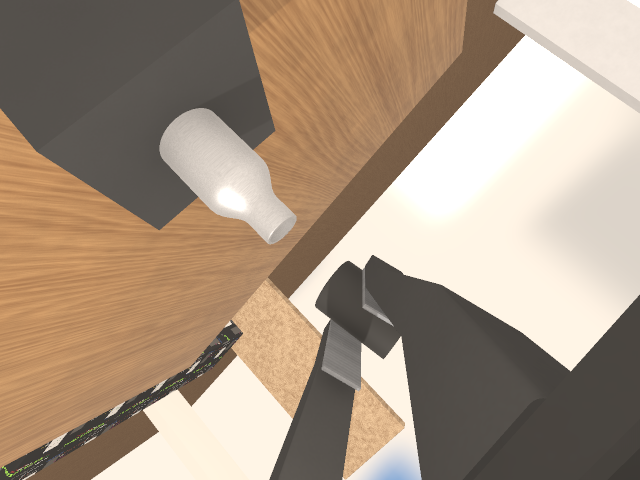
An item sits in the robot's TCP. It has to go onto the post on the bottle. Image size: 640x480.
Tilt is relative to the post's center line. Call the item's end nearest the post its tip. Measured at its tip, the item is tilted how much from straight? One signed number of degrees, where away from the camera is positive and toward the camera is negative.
+4°

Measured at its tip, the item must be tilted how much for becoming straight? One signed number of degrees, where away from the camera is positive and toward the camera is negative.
-4°

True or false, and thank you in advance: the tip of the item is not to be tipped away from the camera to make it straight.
True

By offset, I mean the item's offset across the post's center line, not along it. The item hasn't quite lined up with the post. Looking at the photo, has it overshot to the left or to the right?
It has overshot to the left.

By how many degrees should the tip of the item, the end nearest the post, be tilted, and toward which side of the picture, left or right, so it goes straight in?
9° to the right

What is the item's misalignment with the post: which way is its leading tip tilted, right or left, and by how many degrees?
Left, 9 degrees
